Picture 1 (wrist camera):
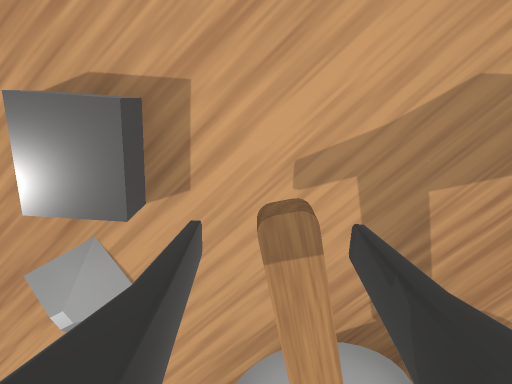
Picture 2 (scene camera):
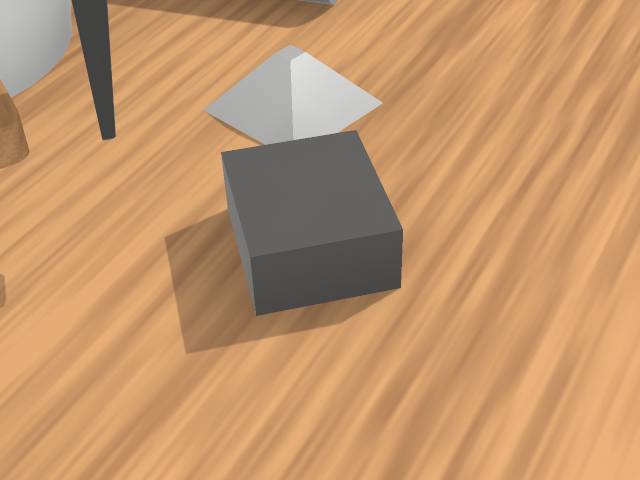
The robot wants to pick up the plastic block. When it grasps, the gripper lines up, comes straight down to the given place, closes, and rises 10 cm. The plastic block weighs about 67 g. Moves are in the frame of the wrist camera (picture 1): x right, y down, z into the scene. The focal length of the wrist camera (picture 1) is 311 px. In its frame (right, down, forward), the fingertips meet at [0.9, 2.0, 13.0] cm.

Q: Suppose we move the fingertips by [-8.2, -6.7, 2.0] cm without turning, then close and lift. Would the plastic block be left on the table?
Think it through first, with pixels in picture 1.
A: Open fingertips: [39, 92] and [167, 96]
Their height above the table: 0.7 cm
Way in: a finger hits the plastic block at [5, 107].
Answer: Yes.

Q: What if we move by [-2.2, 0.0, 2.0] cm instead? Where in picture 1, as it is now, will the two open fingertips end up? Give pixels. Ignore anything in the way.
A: [164, 230] and [292, 233]

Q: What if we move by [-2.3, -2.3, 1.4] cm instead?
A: [157, 182] and [291, 185]

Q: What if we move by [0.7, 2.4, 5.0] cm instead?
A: [228, 266] and [336, 269]

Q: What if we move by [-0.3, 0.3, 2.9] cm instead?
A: [205, 235] and [326, 238]
